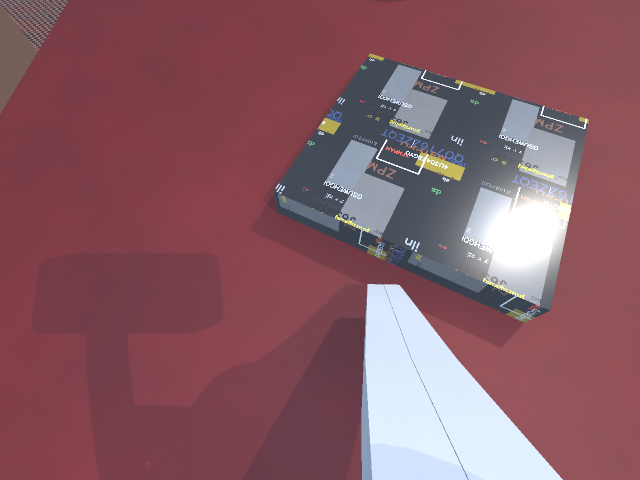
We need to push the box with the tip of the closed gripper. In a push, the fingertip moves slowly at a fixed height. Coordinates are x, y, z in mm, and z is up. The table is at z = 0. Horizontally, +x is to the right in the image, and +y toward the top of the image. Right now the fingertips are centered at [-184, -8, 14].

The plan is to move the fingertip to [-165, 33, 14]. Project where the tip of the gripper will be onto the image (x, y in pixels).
[410, 224]

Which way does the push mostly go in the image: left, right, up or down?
up

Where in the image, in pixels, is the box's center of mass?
[434, 166]

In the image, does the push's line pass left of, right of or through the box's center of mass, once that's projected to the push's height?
Through it

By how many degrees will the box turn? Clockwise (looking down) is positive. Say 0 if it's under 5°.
0
